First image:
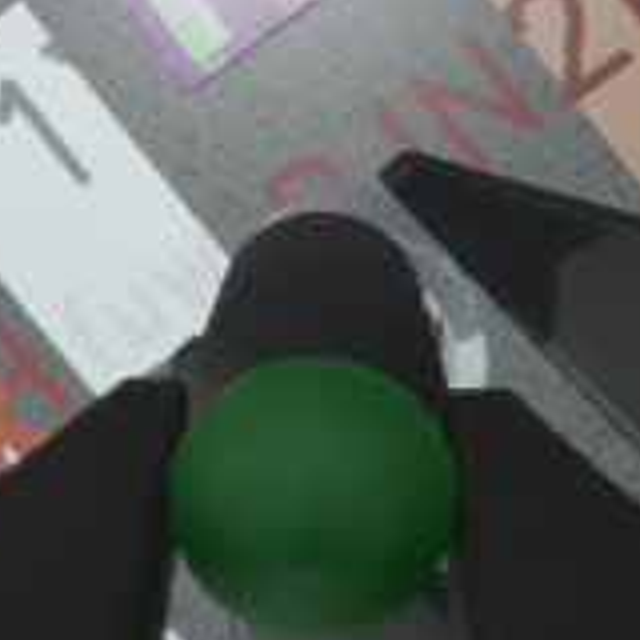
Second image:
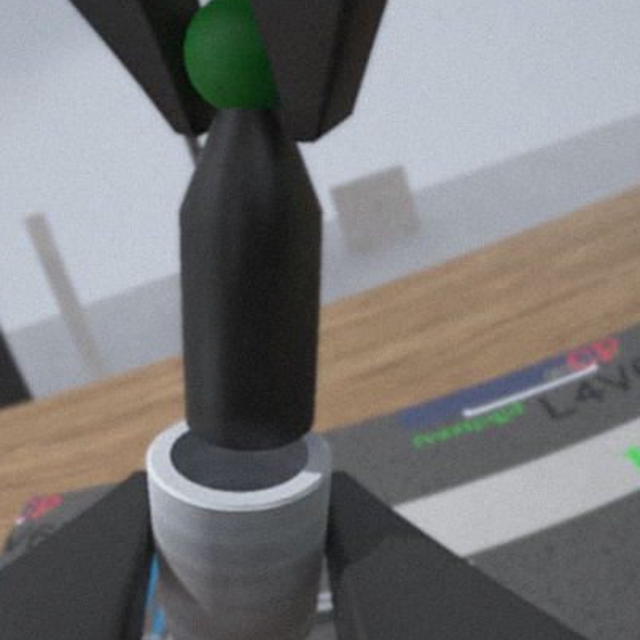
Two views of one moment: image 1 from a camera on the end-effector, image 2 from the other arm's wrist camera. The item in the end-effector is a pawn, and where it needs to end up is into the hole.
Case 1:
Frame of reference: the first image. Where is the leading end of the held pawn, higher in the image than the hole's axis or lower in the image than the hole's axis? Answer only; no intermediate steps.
higher
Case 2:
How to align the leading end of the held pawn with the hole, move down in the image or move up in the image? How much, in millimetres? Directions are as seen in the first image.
down, 4.2 mm
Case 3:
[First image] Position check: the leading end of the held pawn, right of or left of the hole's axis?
left
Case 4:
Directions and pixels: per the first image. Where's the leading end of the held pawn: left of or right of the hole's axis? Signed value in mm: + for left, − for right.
2.3
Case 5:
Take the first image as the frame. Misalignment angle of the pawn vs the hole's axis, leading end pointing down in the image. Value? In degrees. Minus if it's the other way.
0
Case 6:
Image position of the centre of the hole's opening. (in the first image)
[354, 364]
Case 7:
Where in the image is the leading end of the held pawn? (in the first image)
[321, 310]
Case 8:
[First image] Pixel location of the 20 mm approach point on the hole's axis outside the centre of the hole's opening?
[358, 451]
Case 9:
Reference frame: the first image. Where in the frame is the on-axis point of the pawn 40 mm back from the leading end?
[312, 509]
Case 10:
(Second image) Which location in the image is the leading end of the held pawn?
[250, 419]
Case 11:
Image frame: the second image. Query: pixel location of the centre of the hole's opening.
[239, 451]
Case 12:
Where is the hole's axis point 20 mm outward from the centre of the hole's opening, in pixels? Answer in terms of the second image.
[239, 265]
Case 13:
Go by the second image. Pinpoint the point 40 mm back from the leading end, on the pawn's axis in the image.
[251, 36]
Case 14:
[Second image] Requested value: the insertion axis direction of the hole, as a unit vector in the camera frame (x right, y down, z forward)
[0.00, 0.97, 0.24]
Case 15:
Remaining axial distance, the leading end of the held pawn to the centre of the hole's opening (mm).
1.2 mm
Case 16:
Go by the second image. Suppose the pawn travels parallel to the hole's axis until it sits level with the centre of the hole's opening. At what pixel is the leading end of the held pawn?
[249, 429]
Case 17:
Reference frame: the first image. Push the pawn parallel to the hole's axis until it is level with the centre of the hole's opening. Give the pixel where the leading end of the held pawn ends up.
[321, 306]
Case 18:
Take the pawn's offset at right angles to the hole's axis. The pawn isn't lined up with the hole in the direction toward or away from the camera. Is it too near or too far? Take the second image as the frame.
Too far
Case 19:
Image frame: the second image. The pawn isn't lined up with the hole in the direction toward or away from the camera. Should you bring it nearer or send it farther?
Nearer
